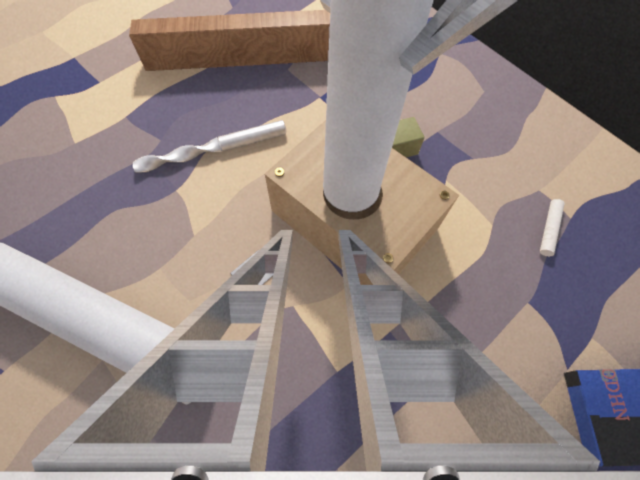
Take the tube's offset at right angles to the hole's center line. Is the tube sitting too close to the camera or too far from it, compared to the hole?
Too close
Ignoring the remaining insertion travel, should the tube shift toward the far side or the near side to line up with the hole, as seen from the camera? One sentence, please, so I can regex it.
It should shift toward the far side.
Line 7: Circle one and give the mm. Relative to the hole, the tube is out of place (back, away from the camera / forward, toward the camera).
Forward, toward the camera, 1.5 mm
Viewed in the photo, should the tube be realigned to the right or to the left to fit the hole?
Right
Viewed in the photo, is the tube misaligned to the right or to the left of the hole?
Left
